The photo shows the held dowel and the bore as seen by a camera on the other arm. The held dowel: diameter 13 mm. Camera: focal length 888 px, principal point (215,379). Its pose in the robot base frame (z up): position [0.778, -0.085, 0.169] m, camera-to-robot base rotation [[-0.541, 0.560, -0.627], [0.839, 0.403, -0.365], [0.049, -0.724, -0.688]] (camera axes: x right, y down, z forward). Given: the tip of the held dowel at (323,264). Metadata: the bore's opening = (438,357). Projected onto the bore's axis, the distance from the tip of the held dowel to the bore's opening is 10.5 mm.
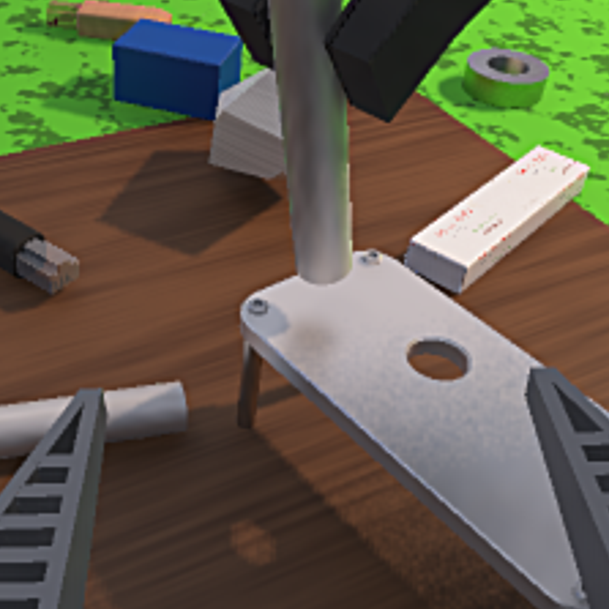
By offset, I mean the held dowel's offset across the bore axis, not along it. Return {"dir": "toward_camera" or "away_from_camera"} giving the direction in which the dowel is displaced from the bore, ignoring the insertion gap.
{"dir": "away_from_camera"}
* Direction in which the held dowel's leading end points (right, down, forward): [0.14, 0.62, 0.77]
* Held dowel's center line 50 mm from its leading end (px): (310,72)
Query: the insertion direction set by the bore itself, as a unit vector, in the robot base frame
[0.00, 0.00, -1.00]
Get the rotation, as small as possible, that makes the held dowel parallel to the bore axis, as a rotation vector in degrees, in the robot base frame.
[-5, -13, 0]
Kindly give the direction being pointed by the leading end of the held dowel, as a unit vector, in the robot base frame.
[-0.22, 0.09, -0.97]
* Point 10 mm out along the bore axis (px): (448,323)
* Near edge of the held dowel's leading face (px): (318,285)
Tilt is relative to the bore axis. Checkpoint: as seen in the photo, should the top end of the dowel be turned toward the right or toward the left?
right
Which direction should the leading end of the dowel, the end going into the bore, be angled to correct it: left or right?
left
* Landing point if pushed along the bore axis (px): (318,300)
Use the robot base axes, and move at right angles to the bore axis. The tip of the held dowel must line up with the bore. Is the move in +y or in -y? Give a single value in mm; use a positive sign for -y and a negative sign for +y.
-31.6
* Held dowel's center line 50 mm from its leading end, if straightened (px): (358,51)
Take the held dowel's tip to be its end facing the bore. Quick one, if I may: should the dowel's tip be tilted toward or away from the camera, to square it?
Toward
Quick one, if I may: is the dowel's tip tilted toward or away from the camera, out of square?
Away
